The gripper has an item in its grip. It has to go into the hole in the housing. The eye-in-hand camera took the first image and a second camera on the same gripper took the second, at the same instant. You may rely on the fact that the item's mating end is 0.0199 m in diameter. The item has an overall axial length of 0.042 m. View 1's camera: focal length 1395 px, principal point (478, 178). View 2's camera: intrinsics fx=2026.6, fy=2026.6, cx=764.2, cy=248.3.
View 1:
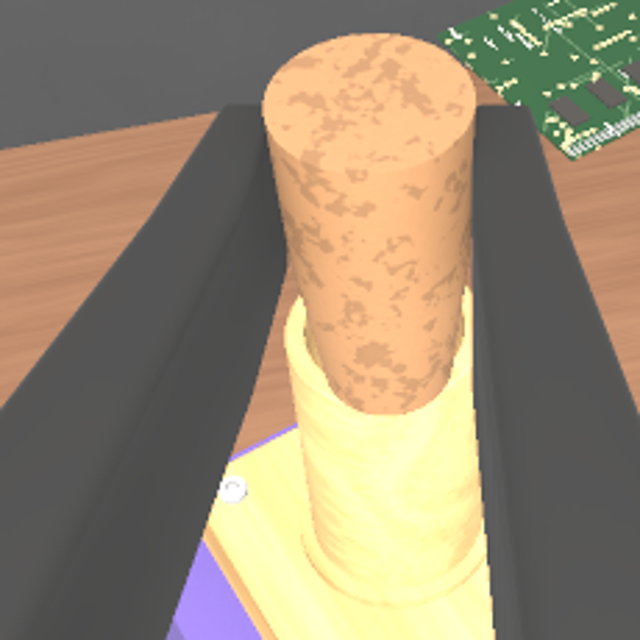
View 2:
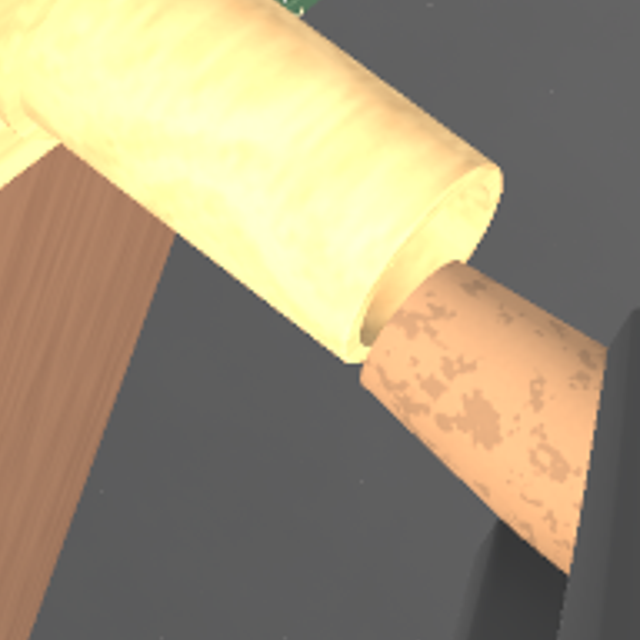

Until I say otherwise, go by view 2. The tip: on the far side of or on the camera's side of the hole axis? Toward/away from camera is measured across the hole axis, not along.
camera's side

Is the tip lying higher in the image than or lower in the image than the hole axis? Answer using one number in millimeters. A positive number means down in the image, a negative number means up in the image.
5

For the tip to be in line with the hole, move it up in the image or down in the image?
up
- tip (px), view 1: (388, 363)
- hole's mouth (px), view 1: (384, 326)
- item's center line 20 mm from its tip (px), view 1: (380, 250)
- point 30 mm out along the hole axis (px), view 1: (371, 155)
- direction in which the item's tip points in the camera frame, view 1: [0.00, 0.71, 0.70]
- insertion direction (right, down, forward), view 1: [0.00, 0.71, 0.70]
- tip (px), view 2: (412, 323)
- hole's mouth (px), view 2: (426, 266)
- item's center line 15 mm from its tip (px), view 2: (532, 414)
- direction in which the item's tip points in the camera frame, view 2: [-0.80, -0.59, 0.14]
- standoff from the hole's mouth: 5 mm
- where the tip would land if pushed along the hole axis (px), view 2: (376, 295)
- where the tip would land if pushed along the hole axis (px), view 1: (390, 387)
